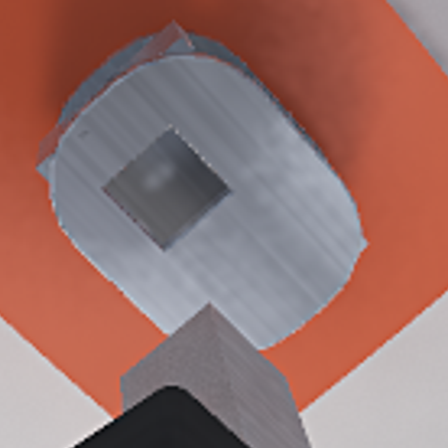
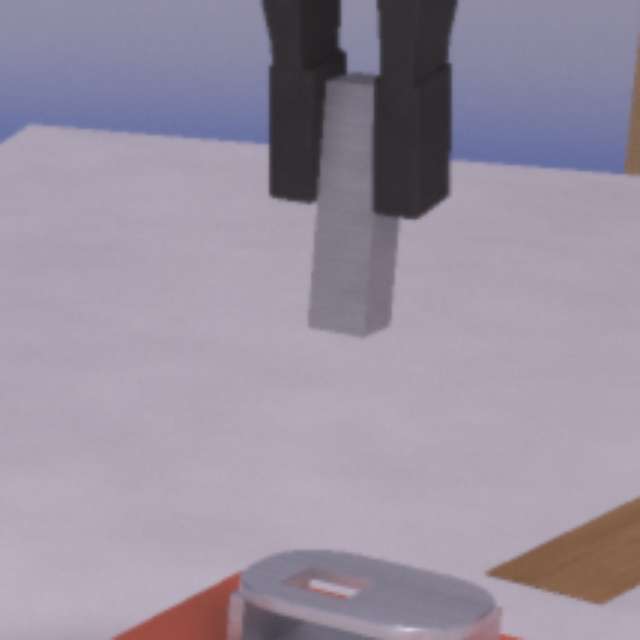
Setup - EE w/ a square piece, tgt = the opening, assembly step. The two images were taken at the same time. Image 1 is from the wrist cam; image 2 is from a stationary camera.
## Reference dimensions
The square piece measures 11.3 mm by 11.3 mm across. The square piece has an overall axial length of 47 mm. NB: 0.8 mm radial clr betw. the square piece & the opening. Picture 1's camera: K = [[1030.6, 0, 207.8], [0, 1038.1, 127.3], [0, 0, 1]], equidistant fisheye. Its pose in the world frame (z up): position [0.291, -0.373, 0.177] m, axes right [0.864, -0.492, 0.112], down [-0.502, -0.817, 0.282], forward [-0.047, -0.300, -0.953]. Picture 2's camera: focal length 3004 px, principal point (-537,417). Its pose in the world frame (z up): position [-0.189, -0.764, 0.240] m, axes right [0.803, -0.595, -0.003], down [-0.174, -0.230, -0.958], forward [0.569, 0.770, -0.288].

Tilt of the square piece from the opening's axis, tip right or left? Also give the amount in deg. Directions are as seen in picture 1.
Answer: 0 deg
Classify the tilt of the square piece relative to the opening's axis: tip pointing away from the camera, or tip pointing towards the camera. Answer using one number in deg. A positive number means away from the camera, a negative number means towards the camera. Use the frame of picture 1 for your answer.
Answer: 0
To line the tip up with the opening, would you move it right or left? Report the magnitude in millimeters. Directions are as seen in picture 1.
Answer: Right, 0.6 mm
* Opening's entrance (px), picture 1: (168,190)
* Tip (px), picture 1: (203,377)
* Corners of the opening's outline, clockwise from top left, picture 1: (103,188), (171,127), (232,191), (164,250)
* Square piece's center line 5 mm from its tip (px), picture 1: (209,405)
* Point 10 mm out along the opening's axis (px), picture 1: (173,216)
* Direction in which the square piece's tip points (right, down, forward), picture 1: [-0.11, -0.28, 0.95]
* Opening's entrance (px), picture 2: (329,581)
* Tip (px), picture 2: (348,326)
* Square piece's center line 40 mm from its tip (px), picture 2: (366,118)
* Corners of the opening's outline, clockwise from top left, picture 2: (282,582), (313,566), (375,580), (344,598)
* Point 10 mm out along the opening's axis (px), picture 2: (333,533)
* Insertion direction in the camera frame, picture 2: [0.00, 0.96, 0.29]
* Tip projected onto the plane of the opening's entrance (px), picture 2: (327,582)
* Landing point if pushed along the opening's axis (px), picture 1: (164,193)
